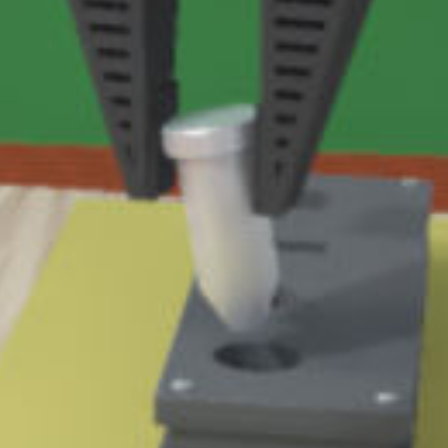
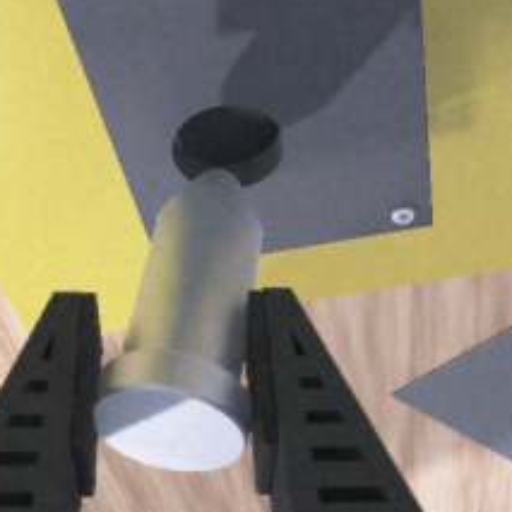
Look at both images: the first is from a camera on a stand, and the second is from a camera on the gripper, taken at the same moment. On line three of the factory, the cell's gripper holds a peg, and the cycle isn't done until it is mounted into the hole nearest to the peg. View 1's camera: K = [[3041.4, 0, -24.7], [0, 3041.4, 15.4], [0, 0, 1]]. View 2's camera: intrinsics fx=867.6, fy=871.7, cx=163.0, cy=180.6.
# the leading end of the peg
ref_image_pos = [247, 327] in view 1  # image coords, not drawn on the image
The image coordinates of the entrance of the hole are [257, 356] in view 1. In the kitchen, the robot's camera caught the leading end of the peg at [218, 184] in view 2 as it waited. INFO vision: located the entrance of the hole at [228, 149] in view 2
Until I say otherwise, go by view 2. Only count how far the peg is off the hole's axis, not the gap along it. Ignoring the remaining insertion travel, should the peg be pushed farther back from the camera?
No.
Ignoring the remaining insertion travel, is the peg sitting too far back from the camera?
Yes.
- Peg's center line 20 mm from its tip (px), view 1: [231, 238]
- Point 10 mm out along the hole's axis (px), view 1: [259, 312]
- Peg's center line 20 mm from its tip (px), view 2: [199, 276]
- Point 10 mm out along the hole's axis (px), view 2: [231, 189]
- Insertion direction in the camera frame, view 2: [0.00, -0.69, 0.72]
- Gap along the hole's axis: 7 mm
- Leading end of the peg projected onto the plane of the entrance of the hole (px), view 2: [216, 157]
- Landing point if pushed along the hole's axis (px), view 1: [246, 357]
